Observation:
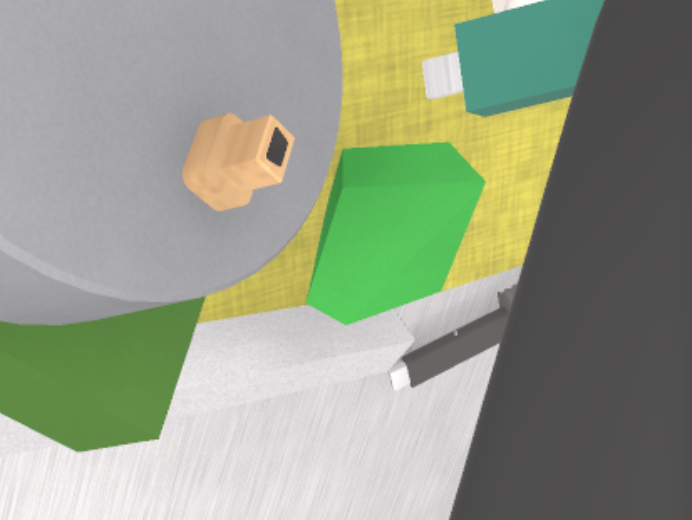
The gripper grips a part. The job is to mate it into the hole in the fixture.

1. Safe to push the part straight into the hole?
No. Roll the part 31° clockwise, as seen from its back end. Shift the part 3.8 mm down in the image and 5.2 mm towards the camera. Then slide it straight in.

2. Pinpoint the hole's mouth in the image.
[277, 148]

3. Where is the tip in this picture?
[429, 81]

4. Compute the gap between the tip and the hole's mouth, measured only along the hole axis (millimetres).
25.4 mm

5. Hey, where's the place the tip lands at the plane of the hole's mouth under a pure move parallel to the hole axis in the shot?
[290, 119]

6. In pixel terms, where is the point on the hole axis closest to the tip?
[420, 110]
